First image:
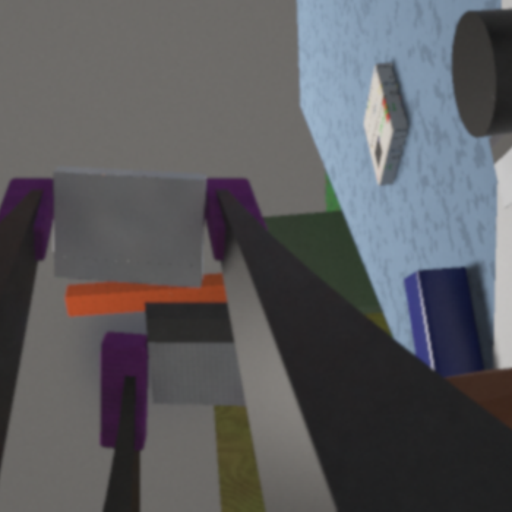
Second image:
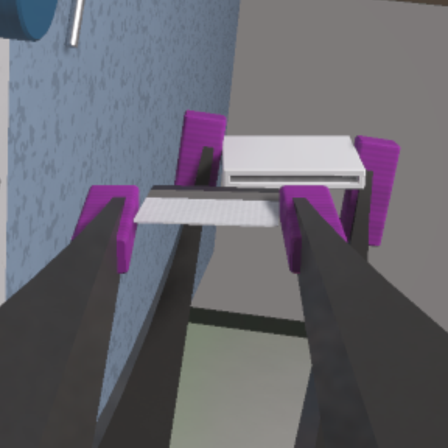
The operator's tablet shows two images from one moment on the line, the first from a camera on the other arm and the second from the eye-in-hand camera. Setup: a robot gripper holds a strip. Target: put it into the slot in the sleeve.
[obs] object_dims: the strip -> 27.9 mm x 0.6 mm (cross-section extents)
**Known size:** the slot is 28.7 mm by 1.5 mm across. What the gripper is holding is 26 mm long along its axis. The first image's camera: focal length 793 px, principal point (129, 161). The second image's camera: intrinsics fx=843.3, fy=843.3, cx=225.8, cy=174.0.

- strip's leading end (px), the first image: (208, 302)
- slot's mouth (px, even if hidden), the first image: (127, 279)
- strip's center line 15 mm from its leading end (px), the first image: (211, 361)
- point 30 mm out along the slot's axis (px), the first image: (125, 402)
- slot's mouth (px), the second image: (294, 179)
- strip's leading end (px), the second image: (215, 187)
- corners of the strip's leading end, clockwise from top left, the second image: (155, 184), (276, 188), (276, 190), (155, 187)
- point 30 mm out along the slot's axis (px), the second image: (308, 236)
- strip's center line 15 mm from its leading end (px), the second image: (210, 207)
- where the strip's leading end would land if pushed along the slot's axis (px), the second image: (215, 181)
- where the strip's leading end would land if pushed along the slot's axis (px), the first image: (209, 285)
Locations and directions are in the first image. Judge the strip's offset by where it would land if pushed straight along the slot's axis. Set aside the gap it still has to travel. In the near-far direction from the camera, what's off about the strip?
It's too near the camera.
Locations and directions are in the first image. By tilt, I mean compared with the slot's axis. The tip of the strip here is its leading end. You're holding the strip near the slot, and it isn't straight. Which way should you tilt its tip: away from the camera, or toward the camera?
away
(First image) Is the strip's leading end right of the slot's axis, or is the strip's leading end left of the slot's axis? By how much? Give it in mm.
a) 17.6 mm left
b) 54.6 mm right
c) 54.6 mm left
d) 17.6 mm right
d
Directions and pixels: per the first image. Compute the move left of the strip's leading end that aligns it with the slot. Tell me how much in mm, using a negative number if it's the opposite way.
17.6
